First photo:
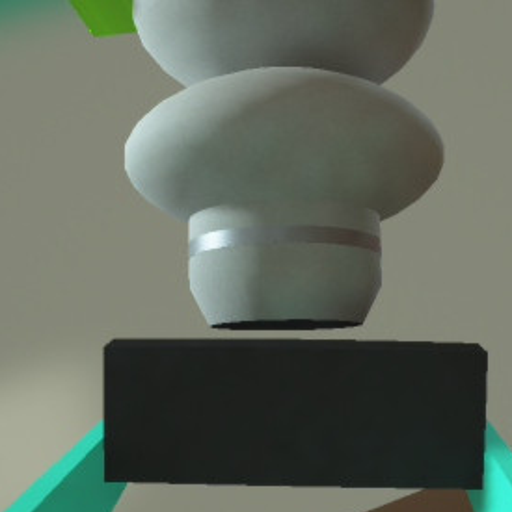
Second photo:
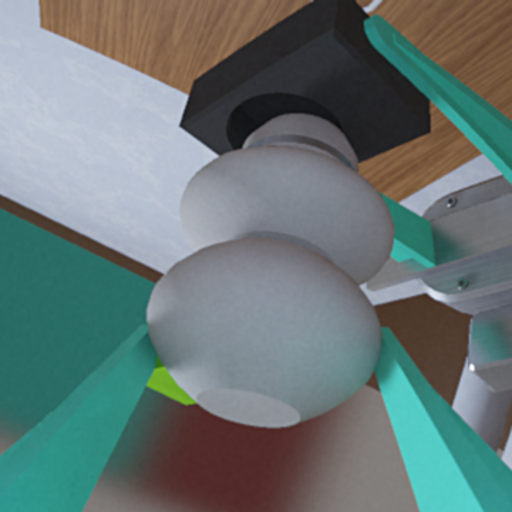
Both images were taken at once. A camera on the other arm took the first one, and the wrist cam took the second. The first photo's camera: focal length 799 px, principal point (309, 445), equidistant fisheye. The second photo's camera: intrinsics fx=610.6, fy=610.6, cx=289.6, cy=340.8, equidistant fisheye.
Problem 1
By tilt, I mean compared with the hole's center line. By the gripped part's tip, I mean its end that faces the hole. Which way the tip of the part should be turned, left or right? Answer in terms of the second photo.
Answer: It should be turned to the left.
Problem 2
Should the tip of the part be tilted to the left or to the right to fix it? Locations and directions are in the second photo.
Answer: The tip should be tilted to the left.
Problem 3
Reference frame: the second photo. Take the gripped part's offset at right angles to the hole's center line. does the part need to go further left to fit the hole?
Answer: yes
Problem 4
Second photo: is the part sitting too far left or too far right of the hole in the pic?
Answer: too far right
